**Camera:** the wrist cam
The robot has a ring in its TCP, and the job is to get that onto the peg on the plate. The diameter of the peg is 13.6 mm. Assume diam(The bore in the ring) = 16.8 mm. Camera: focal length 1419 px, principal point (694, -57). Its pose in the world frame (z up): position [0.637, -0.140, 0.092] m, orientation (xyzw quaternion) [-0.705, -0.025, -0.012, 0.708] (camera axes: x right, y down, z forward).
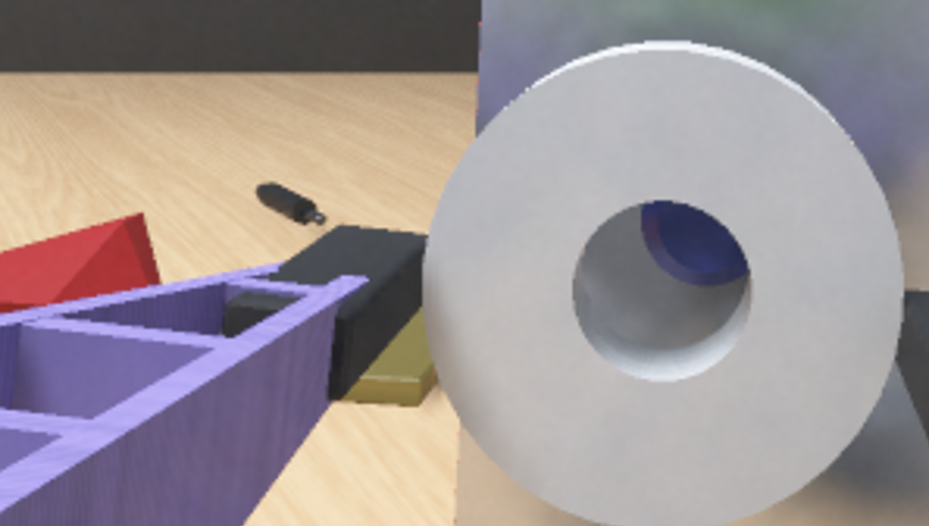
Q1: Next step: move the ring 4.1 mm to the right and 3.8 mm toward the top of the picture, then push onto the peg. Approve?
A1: Yes. It's already straight, so go ahead.
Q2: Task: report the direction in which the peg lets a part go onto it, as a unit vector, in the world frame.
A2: [0.00, 1.00, 0.00]
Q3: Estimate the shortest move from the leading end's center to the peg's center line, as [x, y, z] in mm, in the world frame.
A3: [3.9, 0.0, 4.0]
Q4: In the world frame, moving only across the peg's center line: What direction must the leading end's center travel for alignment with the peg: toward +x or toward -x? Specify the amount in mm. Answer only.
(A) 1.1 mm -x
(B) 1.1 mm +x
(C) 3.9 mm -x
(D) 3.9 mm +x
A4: D
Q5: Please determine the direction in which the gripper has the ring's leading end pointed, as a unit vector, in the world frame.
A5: [-0.01, 1.00, 0.01]
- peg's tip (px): (706, 223)
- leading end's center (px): (665, 265)
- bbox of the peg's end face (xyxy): [658, 175, 754, 272]
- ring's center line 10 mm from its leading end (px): (662, 289)
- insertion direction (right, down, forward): [0.02, 0.00, 1.00]
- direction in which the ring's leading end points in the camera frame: [0.01, 0.00, 1.00]
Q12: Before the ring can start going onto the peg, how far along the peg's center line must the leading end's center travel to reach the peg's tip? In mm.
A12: Unclear when looking along the axis: probably 0 to 4 mm. A look from the side would settle it.
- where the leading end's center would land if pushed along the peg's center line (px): (666, 261)
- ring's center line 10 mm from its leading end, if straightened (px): (661, 289)
